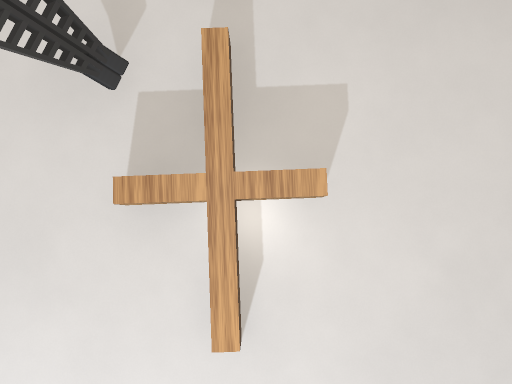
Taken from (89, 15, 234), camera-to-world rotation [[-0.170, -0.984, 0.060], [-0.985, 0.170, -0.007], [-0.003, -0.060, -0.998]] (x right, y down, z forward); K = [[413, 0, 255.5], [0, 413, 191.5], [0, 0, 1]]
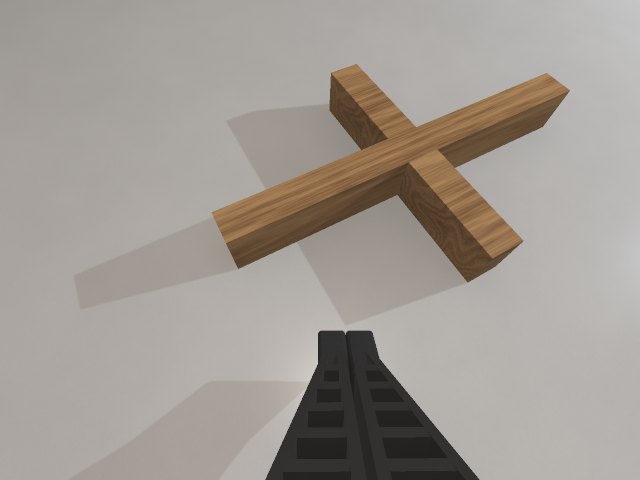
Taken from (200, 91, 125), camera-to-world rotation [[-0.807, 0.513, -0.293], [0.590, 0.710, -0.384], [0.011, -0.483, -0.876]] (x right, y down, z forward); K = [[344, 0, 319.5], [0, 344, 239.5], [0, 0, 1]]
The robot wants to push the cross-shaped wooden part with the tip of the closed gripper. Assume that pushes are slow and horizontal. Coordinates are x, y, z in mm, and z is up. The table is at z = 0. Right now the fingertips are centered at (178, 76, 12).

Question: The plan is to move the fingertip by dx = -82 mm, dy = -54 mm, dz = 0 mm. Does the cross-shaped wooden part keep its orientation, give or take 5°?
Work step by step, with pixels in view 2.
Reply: The push goes from (344, 343) to (414, 137).
In view 2, it goes mostly up.
The center of mass is at (406, 162).
The push's line passes through the center of mass.
Pushing up, through the center of mass, slides it with almost no turn.
Answer: Yes.
